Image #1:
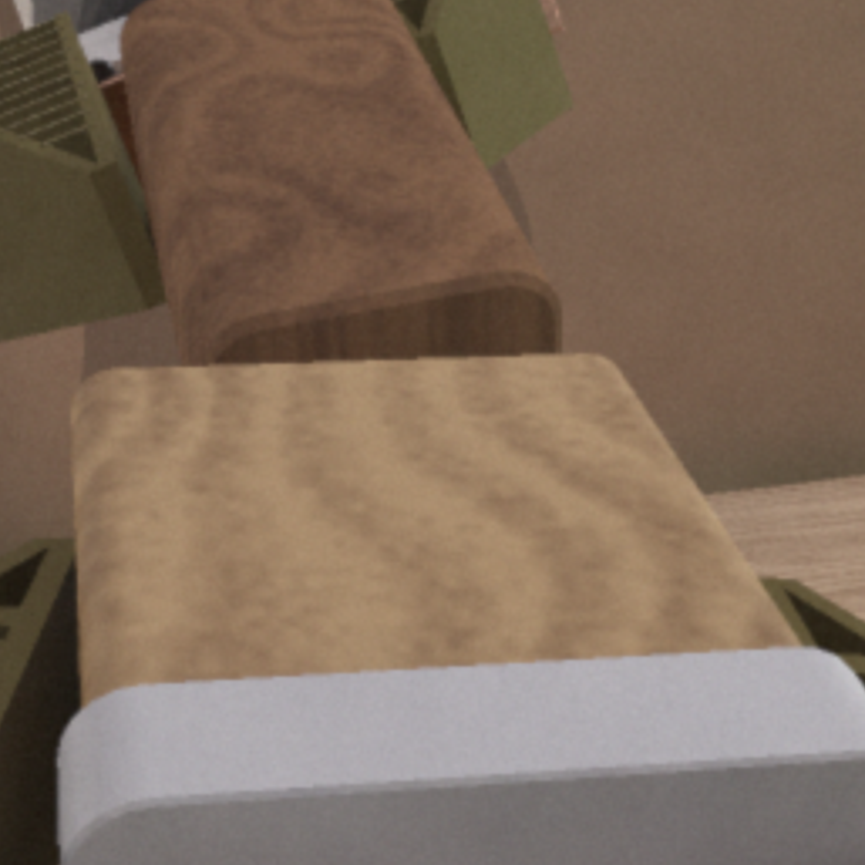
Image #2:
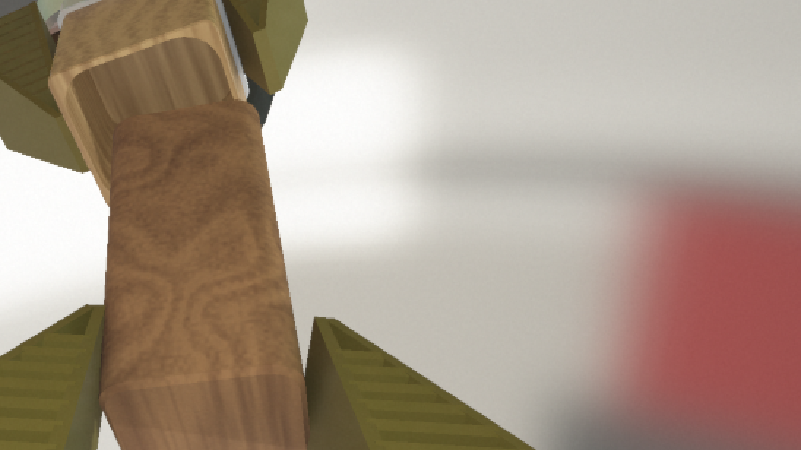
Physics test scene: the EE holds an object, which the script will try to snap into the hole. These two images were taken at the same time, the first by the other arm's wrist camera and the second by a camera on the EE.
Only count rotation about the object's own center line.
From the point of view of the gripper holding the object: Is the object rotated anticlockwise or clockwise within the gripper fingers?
anticlockwise
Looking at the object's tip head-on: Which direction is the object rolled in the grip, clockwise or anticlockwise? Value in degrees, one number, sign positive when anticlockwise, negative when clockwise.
-12.2
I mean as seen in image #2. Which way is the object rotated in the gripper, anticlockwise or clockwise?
anticlockwise
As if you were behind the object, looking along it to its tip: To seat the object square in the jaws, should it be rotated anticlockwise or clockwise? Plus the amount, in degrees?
12.2° clockwise
